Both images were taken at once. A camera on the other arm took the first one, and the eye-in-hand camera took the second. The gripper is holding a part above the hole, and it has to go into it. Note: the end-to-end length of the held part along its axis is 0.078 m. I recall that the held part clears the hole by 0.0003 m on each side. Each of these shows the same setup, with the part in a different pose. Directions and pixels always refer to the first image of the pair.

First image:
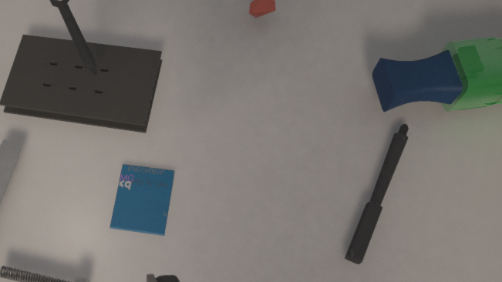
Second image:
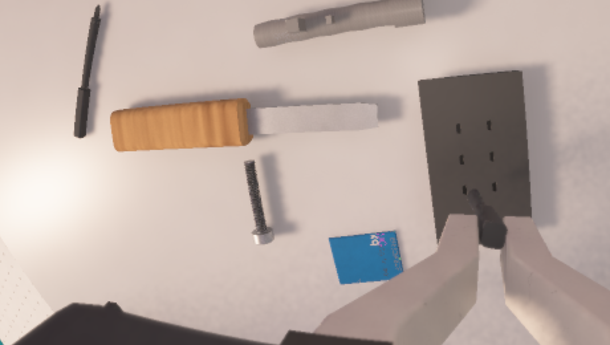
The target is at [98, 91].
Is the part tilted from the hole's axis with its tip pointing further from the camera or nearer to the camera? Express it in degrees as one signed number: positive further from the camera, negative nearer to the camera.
-6
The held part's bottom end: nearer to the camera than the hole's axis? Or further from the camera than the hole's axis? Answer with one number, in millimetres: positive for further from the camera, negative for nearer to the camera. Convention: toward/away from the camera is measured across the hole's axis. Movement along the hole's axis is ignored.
3.3

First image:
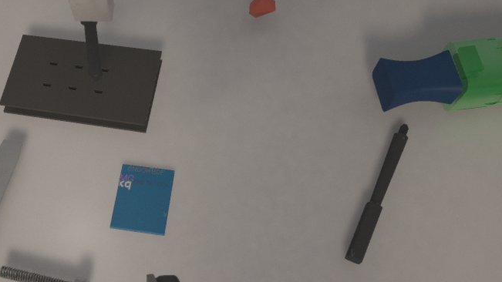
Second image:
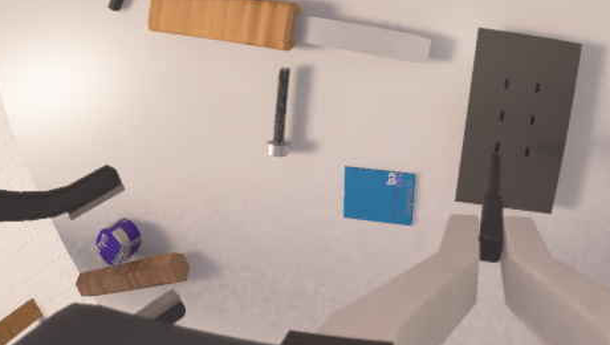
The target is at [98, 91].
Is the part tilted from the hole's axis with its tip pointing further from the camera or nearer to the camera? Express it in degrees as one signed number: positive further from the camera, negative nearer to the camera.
5
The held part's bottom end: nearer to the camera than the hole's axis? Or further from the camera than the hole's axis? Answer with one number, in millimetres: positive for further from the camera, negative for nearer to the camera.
-1.5

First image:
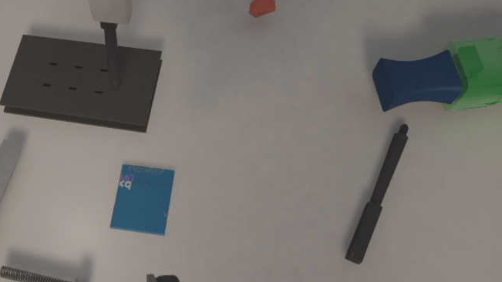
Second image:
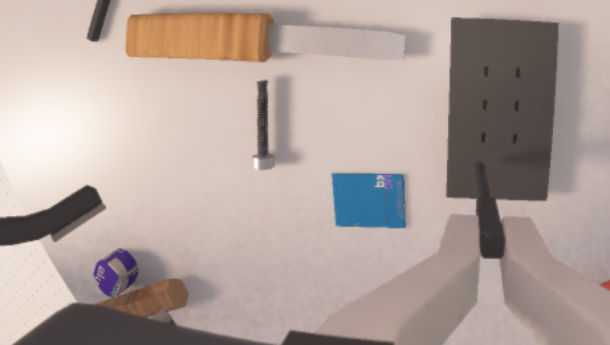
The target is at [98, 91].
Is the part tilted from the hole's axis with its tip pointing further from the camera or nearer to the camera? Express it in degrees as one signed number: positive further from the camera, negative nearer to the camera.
0
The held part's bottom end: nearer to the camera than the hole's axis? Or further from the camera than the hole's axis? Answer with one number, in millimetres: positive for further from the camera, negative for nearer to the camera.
-6.2
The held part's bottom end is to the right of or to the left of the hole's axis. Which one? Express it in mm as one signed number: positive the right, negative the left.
8.9
